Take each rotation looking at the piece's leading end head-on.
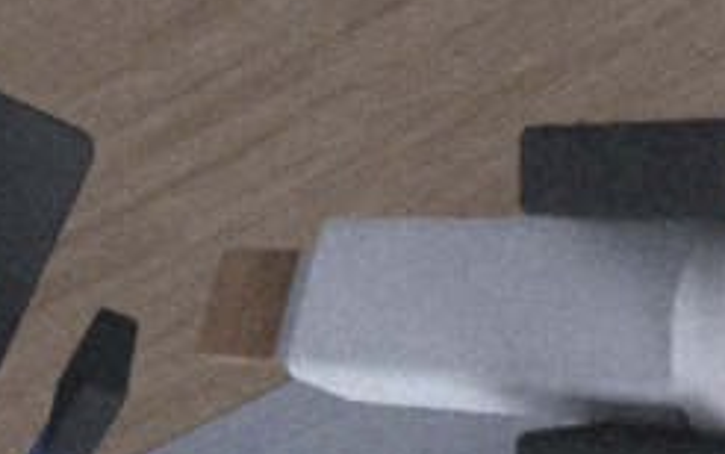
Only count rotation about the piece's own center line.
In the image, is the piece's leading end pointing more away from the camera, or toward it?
Away
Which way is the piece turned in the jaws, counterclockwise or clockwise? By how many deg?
Counterclockwise, 19°
